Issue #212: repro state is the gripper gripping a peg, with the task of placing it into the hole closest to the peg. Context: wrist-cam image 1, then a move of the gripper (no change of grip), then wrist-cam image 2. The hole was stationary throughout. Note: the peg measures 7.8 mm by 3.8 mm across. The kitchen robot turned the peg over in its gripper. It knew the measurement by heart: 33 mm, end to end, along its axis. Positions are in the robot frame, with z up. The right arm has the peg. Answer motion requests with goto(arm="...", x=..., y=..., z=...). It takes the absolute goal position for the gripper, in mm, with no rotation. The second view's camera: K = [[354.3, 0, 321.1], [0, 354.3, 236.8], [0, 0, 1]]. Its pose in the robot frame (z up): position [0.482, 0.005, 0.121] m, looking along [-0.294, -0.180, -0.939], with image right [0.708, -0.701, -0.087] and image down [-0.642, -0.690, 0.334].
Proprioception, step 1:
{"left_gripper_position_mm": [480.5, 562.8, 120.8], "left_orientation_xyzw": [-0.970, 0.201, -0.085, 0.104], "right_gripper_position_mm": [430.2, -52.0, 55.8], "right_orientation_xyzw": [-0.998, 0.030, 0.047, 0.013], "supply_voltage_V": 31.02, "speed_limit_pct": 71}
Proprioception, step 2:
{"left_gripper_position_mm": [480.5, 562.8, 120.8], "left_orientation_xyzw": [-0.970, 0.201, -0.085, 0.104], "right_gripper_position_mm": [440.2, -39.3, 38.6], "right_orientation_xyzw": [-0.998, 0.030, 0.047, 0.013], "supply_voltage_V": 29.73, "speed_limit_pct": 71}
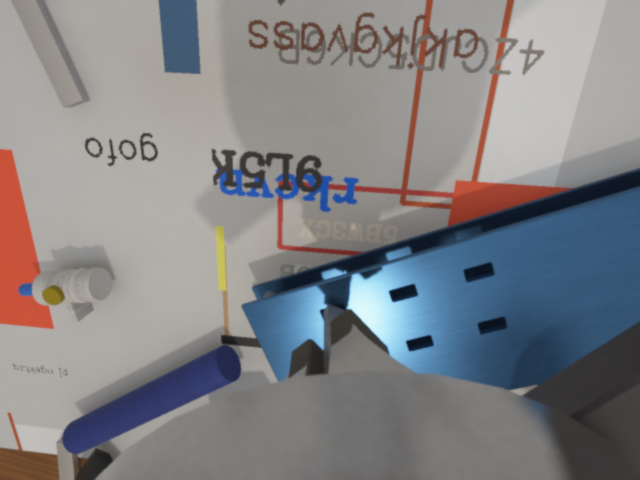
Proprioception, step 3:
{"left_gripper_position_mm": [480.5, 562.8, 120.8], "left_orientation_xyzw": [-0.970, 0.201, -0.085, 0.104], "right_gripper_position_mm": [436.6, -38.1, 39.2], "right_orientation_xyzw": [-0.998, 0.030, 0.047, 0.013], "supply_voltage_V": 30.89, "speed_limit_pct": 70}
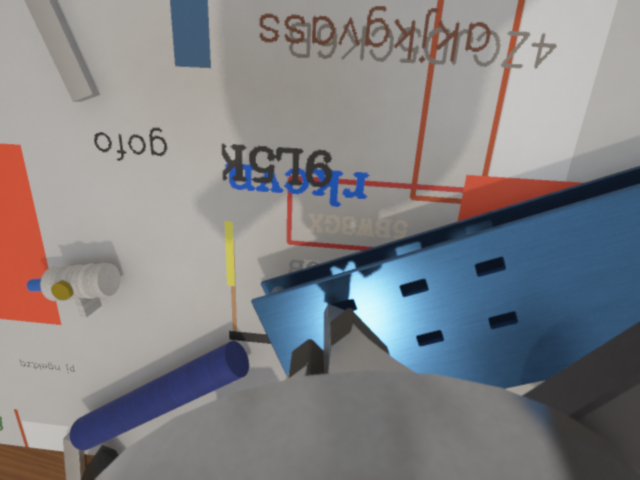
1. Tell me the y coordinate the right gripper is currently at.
-38.1 mm

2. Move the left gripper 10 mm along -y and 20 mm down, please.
goto(arm="left", x=480.5, y=552.8, z=100.8)
